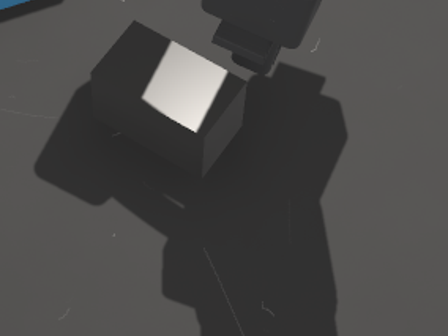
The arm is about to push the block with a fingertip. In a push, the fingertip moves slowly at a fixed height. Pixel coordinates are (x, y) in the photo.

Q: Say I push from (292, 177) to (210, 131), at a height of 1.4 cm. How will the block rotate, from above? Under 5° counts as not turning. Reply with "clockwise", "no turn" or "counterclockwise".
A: no turn
